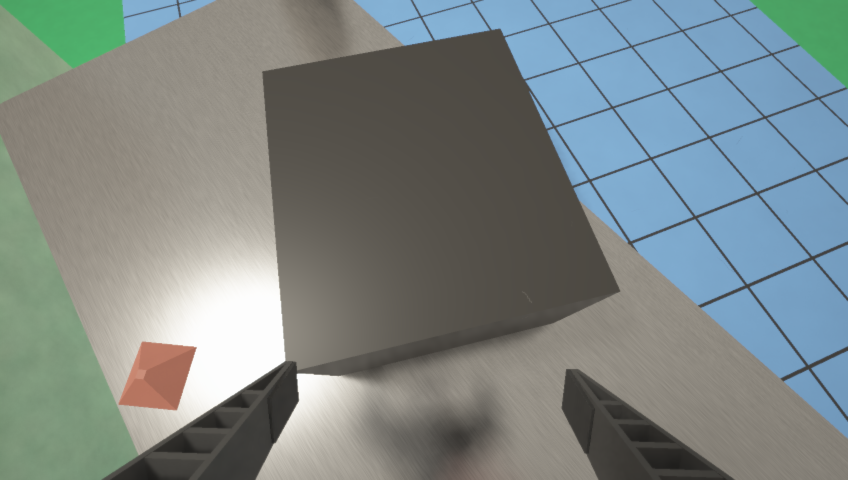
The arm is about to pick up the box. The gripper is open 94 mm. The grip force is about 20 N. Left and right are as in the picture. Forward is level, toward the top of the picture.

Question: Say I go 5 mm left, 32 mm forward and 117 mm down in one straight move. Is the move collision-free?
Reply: No.
